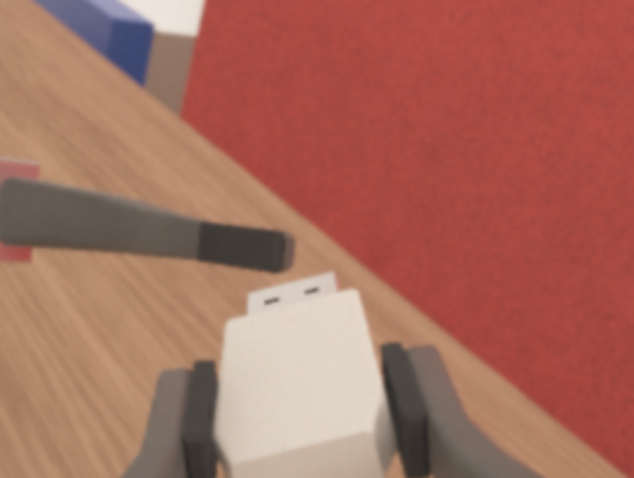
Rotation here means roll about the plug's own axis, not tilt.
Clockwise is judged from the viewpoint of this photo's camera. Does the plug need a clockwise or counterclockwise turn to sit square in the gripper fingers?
Clockwise

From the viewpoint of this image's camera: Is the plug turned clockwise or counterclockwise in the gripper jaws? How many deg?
10° counterclockwise

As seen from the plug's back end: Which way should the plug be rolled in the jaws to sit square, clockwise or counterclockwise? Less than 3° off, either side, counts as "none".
Clockwise
